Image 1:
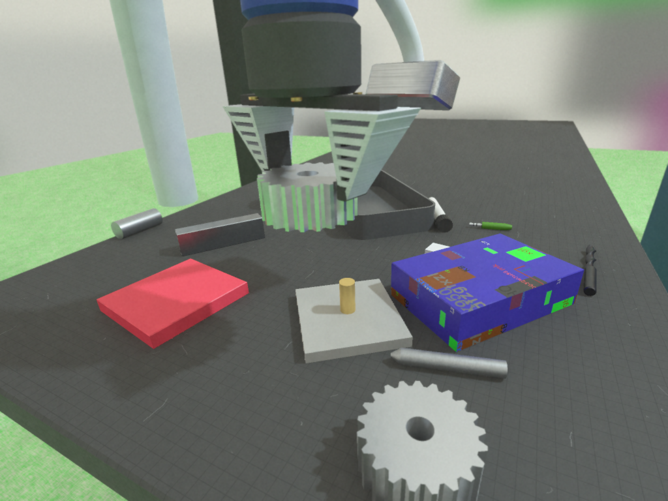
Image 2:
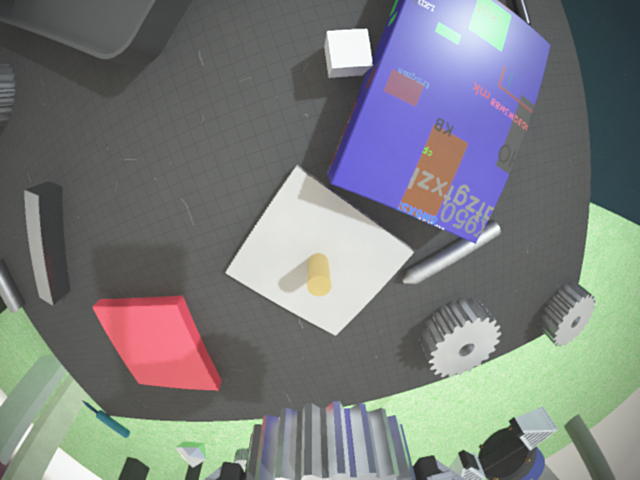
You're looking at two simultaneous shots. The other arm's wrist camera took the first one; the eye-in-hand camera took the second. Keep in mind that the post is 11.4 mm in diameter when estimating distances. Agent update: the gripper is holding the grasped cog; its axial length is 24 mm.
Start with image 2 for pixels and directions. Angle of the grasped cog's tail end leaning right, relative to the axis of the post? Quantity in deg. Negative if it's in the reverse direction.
0

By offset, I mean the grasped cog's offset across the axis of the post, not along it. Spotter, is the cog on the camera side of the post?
No

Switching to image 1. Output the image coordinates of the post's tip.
(347, 281)

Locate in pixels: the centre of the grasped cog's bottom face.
(310, 213)

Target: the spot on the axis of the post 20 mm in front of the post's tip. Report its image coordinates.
(346, 256)

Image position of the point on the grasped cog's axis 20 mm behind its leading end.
(308, 180)

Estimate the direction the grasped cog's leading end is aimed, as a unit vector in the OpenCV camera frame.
[0.03, 0.90, 0.42]

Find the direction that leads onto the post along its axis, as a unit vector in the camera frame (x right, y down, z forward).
[0.03, 0.90, 0.42]

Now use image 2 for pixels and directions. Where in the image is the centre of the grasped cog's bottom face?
(327, 441)

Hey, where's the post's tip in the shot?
(319, 286)

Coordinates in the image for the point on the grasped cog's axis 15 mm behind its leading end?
(328, 476)

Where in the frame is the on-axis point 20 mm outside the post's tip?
(320, 312)

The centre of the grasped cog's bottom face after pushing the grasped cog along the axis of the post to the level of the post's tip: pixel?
(322, 336)

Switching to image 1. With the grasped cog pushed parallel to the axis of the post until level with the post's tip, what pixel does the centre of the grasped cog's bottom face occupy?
(316, 301)
